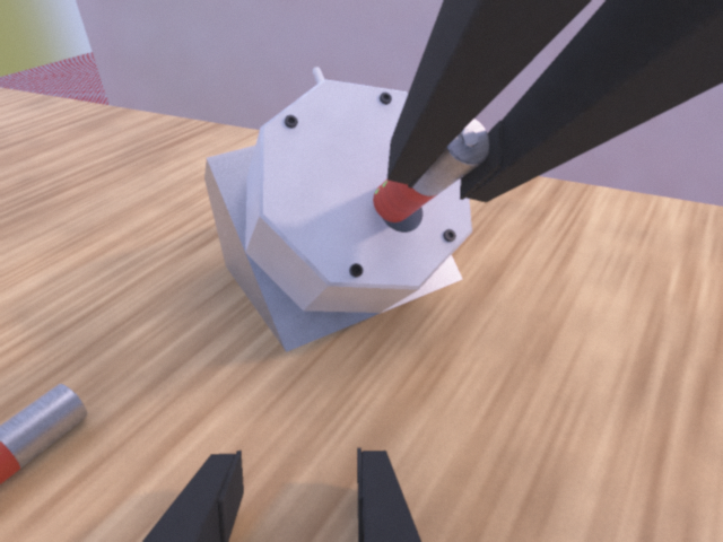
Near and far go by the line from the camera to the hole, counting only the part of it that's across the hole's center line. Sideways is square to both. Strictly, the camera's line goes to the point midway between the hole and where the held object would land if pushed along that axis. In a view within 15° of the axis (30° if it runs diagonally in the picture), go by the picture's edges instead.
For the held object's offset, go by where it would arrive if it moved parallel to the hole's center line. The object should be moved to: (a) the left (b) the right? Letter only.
b
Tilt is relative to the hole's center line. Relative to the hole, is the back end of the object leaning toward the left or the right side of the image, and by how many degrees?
Toward the right side, 3.8 degrees
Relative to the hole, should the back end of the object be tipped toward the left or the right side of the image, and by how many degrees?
Toward the left side, 3.8 degrees
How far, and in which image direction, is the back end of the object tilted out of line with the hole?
3.8° to the right
